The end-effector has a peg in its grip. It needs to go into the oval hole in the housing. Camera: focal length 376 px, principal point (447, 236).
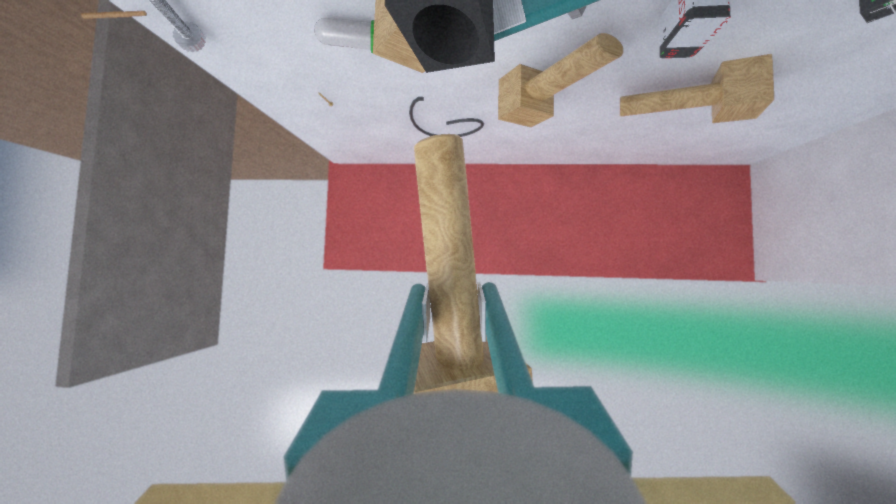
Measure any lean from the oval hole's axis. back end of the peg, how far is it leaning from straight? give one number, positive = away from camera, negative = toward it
+10.1°

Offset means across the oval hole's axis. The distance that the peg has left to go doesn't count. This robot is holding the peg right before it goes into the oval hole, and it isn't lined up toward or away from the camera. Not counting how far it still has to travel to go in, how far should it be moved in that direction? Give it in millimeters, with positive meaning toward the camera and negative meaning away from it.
+14.8 mm

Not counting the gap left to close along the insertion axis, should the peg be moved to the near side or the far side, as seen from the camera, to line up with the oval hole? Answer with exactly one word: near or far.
near

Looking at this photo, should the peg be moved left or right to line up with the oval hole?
It should be moved right.

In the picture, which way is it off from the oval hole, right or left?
left

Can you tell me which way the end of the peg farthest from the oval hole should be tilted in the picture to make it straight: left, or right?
Left

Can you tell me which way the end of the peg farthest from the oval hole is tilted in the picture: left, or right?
Right
